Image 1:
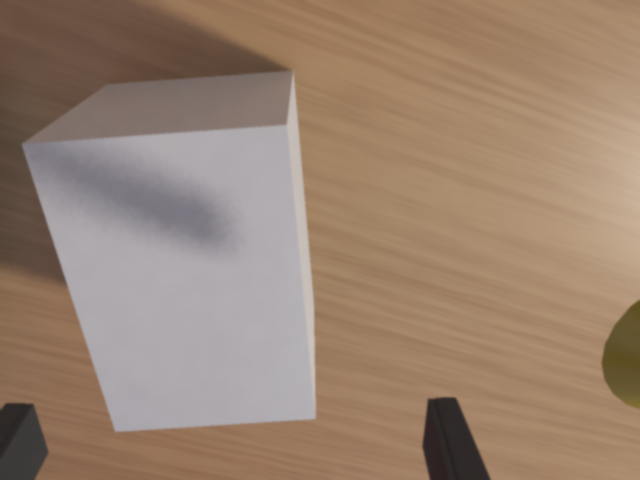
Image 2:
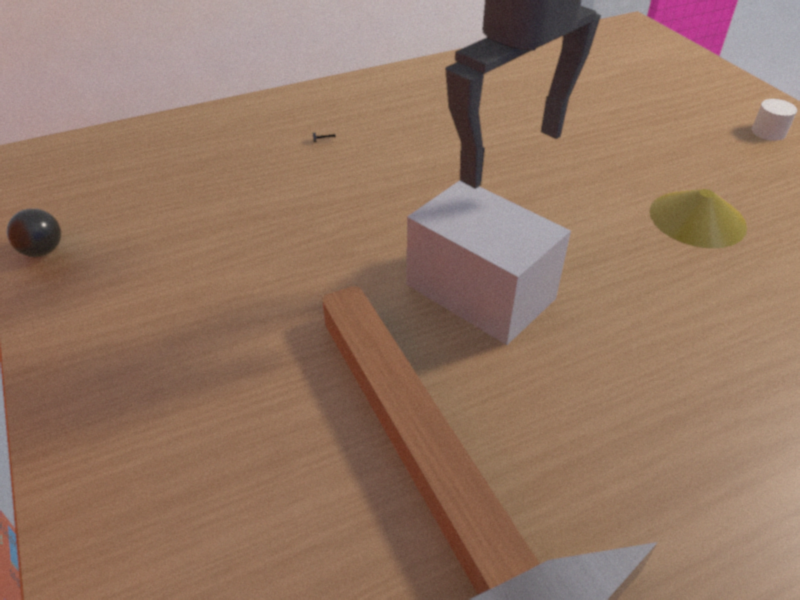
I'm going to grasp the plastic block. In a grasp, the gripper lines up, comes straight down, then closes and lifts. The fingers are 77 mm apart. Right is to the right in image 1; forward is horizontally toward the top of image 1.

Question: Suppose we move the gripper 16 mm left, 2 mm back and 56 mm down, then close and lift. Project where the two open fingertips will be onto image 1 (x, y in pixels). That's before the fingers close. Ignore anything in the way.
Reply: (67, 286) and (333, 284)

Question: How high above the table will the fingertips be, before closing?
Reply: 53 mm

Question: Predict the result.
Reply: It's held firmly, and lifts cleanly.
